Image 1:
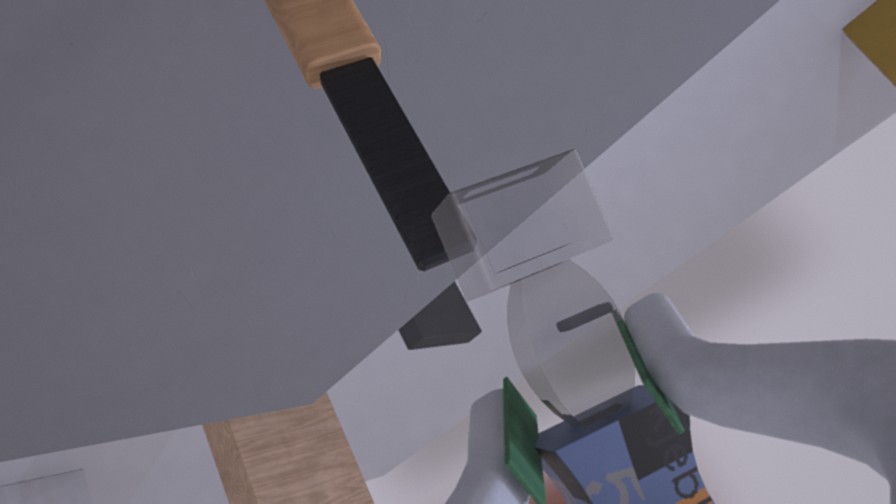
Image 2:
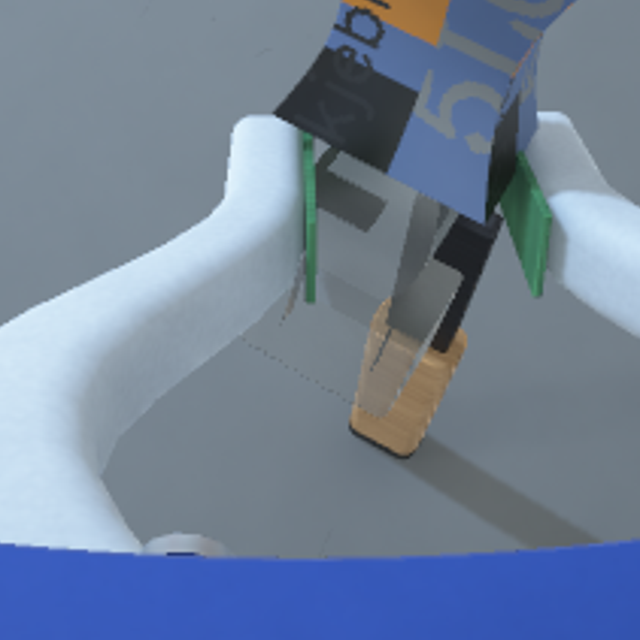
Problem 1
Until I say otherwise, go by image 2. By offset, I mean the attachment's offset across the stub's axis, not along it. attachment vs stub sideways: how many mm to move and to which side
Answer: 13 mm, right
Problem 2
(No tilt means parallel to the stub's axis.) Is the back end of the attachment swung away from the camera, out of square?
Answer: Yes
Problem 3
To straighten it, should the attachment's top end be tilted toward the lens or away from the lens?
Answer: Toward the lens, 17.0 degrees.
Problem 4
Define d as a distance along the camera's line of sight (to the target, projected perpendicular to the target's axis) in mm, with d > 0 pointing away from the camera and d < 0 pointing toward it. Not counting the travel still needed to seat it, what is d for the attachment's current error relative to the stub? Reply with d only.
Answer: -25
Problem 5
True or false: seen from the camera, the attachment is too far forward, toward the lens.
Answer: True
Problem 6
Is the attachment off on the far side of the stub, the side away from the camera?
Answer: No
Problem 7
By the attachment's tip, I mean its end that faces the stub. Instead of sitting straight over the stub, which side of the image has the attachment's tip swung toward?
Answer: Left
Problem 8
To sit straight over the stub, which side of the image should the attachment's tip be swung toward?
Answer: Right
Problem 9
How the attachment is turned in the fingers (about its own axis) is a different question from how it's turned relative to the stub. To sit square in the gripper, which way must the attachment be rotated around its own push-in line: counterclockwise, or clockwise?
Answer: It must be rotated counterclockwise, by 30.1 degrees.
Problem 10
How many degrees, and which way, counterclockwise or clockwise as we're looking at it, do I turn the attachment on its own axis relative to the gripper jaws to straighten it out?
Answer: 30.1 degrees counterclockwise
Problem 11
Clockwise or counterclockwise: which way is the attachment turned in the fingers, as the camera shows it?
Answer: clockwise
